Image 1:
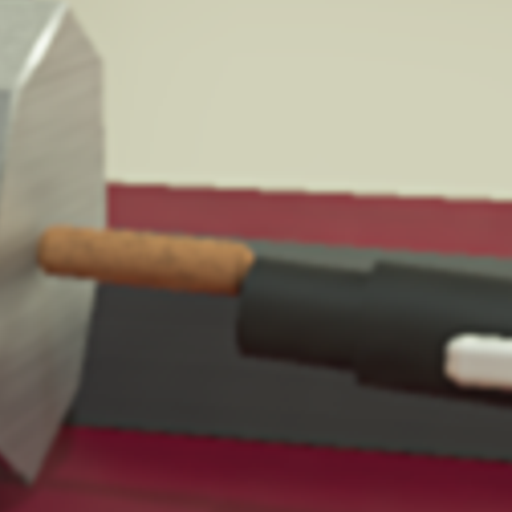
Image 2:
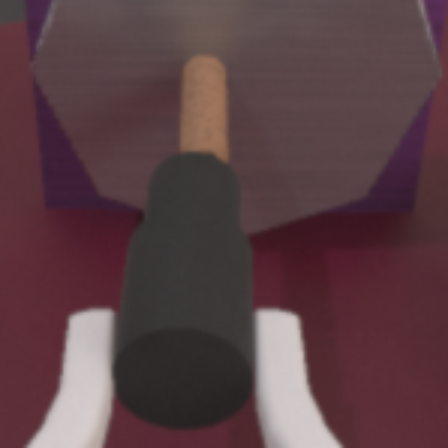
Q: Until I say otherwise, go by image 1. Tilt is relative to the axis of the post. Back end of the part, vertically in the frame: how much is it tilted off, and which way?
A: 1.9°, down

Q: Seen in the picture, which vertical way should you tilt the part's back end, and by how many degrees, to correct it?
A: Up, 1.9°

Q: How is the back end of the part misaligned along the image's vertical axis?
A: Tilted down

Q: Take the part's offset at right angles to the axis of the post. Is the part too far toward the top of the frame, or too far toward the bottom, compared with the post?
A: Too far toward the bottom

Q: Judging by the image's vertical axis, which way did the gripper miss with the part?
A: Down

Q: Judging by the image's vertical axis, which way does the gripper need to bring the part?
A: Up
